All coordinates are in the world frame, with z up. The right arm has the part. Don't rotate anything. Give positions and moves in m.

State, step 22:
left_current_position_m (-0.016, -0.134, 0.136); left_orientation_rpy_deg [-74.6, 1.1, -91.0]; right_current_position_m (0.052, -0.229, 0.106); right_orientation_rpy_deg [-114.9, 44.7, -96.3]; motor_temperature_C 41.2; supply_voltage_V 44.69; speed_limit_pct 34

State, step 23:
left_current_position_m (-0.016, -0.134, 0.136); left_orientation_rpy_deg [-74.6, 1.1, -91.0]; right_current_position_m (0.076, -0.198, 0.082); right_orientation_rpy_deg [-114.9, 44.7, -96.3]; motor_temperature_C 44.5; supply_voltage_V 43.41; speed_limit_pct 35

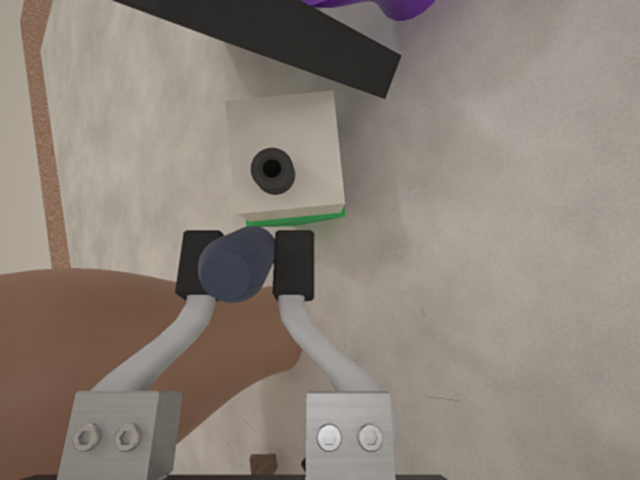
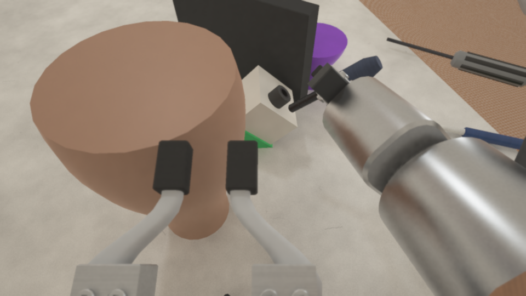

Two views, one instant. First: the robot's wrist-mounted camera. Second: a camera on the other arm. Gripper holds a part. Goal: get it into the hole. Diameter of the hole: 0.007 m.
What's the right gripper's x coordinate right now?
0.076
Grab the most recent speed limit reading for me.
35%
